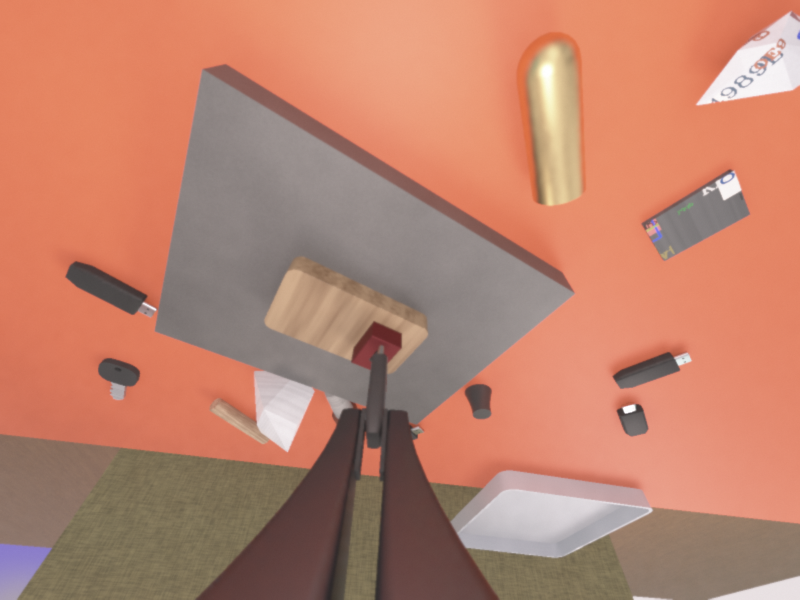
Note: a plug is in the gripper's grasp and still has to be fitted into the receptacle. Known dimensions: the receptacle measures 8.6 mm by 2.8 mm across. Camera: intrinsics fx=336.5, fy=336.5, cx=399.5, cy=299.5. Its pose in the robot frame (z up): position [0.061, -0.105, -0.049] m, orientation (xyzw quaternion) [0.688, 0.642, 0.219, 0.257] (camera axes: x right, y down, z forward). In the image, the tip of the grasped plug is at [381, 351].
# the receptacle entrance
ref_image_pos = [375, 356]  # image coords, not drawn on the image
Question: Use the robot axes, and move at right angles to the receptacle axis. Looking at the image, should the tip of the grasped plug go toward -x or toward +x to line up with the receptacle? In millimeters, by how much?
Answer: +x, 4 mm
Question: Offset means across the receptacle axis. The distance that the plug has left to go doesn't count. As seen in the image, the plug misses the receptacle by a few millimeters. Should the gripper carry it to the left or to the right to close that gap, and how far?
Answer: To the left, 2 mm
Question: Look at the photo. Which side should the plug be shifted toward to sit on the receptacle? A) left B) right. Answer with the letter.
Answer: A
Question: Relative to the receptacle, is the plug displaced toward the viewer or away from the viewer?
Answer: Toward the viewer
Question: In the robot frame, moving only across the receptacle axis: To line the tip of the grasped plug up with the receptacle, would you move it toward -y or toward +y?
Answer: -y
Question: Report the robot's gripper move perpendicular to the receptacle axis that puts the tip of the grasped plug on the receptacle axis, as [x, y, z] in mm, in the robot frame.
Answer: [4.4, -3.1, 0.0]
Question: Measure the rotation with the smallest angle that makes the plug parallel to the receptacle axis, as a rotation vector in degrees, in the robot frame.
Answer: [0, 0, 0]
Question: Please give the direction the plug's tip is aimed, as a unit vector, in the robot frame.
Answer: [0.00, 0.00, -1.00]
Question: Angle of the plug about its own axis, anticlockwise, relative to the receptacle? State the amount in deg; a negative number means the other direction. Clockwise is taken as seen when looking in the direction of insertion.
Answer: 30
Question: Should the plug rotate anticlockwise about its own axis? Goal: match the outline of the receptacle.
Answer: No
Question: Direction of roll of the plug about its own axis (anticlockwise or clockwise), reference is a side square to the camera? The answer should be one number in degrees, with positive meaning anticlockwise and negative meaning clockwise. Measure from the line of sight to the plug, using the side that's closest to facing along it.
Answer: 5
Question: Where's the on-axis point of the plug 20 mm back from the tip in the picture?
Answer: [377, 392]
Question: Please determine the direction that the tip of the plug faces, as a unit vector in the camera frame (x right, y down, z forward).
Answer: [0.03, -0.63, 0.77]
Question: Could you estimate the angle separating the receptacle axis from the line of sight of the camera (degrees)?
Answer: 49°
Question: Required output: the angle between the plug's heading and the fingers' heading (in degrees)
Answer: 0°
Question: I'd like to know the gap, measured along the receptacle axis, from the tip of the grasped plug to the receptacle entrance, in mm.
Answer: 2 mm
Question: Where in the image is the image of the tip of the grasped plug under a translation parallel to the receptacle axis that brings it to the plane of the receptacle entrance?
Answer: [381, 348]
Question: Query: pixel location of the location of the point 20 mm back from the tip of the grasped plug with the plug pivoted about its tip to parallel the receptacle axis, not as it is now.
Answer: [377, 392]
